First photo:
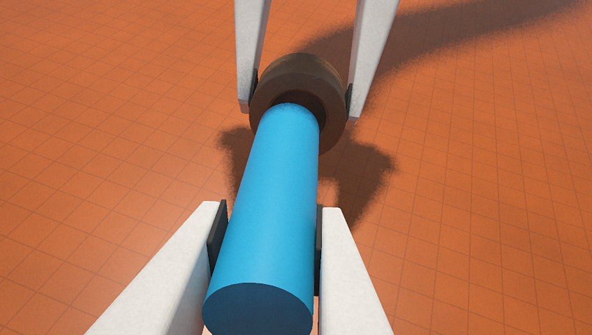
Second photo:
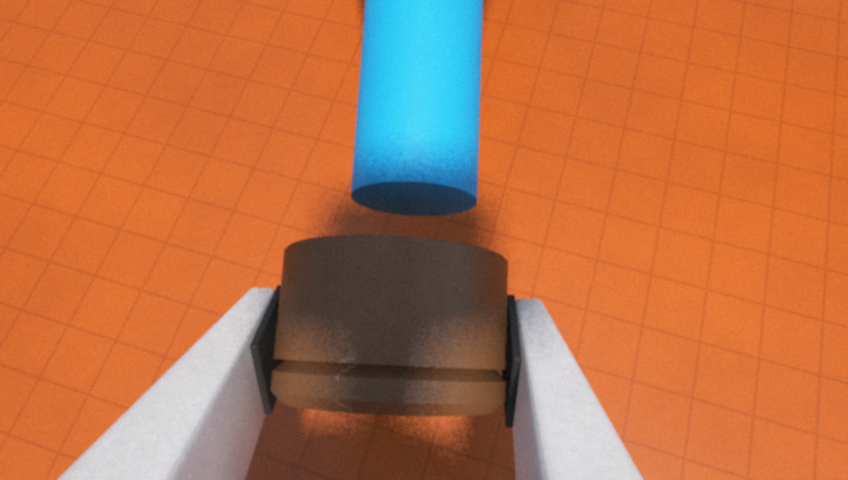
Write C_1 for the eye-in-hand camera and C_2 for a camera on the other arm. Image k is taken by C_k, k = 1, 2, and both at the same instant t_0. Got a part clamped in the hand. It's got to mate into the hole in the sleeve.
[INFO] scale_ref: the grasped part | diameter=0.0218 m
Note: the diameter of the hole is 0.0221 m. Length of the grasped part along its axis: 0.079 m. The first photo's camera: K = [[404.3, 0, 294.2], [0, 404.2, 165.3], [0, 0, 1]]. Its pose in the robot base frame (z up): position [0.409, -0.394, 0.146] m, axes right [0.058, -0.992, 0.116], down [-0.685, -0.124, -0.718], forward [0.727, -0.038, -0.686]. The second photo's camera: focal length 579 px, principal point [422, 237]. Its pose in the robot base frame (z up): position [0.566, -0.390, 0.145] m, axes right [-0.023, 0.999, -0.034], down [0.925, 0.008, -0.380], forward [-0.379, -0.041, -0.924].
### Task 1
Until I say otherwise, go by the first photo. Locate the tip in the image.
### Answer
[288, 131]
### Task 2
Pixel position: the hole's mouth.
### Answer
[297, 119]
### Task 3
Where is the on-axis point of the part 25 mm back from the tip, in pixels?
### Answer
[282, 169]
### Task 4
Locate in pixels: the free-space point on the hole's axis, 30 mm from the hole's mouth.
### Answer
[291, 161]
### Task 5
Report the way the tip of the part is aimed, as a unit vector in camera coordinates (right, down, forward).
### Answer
[0.07, -0.54, 0.84]
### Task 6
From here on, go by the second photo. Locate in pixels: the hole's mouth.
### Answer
[396, 258]
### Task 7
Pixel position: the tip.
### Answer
[414, 200]
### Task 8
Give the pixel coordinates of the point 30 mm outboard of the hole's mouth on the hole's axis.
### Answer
[406, 93]
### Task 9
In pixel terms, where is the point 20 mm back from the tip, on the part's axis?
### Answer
[419, 93]
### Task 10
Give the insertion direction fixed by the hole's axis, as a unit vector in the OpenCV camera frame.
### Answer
[-0.05, 0.98, -0.21]
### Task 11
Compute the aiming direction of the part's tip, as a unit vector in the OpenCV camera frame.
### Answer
[-0.05, 0.98, -0.21]
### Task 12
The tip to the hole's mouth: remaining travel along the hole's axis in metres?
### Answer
0.0102 m
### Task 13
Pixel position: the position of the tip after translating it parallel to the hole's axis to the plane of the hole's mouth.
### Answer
[411, 258]
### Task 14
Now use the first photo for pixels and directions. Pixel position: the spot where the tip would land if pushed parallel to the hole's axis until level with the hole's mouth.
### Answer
[290, 118]
